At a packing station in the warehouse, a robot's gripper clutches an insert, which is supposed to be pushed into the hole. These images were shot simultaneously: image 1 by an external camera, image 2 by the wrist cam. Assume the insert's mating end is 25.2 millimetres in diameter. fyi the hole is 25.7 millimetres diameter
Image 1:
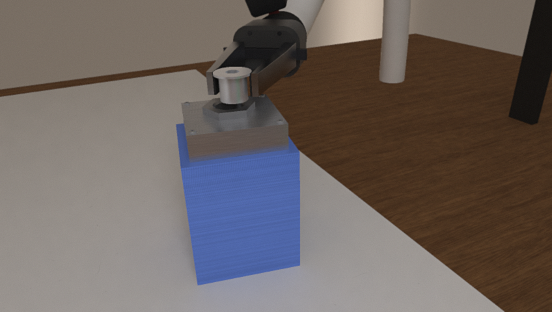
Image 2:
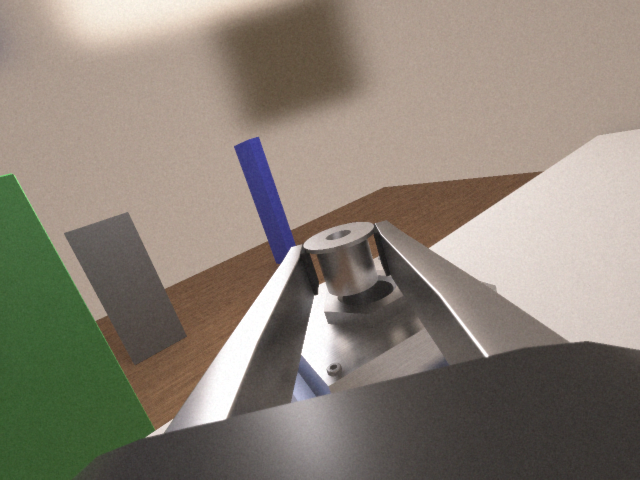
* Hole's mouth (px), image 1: [228, 104]
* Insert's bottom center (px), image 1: [234, 99]
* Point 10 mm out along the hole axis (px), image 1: [228, 93]
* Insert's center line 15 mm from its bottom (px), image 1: [233, 83]
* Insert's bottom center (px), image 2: [352, 283]
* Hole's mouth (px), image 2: [366, 289]
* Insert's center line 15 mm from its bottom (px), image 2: [344, 255]
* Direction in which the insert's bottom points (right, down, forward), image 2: [0.29, 0.92, 0.28]
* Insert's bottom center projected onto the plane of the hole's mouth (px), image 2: [355, 292]
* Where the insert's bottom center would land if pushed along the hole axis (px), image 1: [234, 104]
